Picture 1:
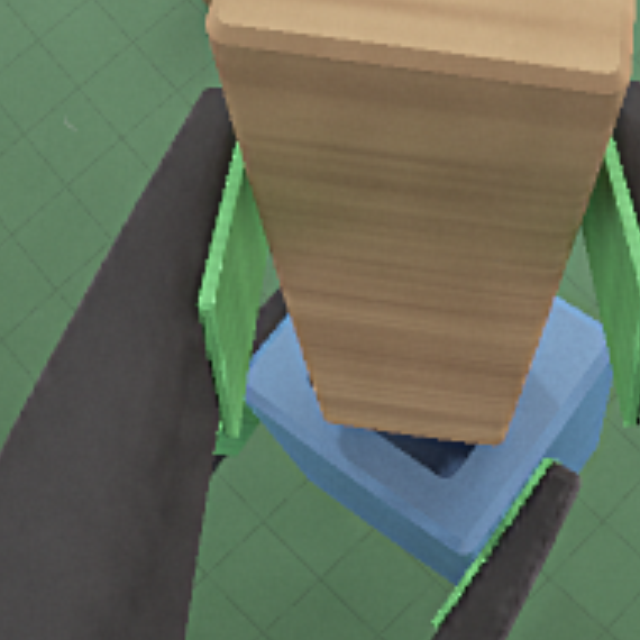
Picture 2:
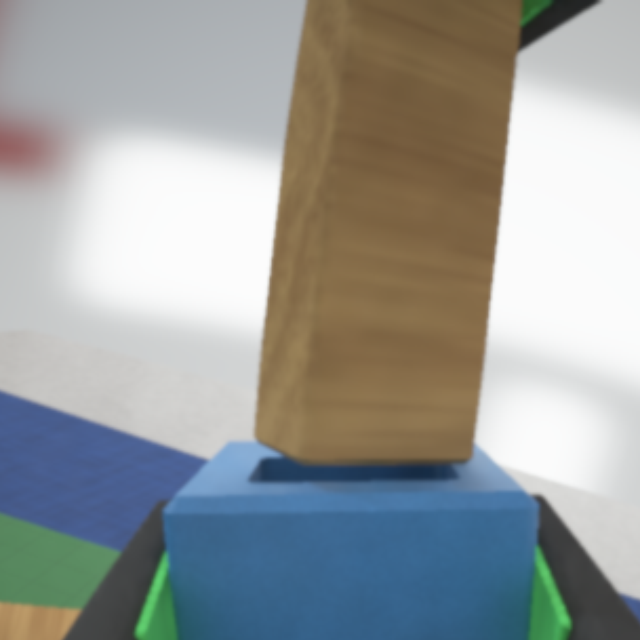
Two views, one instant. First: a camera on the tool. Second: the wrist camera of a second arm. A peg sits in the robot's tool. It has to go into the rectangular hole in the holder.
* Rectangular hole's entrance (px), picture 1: (409, 385)
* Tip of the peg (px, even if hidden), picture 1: (419, 381)
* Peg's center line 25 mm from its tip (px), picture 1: (420, 337)
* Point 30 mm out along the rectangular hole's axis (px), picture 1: (388, 324)
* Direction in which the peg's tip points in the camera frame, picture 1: [-0.08, 0.50, 0.86]
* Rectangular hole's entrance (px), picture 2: (353, 467)
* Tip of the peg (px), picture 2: (362, 453)
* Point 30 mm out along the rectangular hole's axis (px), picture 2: (352, 279)
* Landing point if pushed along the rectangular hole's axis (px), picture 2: (362, 465)
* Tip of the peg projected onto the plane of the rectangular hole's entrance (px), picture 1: (420, 384)
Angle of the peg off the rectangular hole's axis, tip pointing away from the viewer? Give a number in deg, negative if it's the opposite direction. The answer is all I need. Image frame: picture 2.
-1
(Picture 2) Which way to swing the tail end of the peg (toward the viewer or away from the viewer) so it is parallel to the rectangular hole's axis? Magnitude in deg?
1° toward
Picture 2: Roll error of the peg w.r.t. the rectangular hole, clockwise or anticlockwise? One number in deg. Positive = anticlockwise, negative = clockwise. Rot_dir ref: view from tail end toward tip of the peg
+29
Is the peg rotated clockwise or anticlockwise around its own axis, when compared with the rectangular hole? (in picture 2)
Anticlockwise
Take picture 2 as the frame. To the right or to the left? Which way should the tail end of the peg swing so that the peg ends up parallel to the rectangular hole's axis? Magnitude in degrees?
6° left
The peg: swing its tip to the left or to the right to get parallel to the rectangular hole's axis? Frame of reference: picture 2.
Right
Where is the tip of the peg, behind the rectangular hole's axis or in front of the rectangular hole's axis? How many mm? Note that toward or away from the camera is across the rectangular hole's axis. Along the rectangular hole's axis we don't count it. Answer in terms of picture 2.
1.3 mm behind
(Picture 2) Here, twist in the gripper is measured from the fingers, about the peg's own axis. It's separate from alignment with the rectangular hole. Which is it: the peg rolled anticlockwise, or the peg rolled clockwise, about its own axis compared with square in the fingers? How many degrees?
9° clockwise
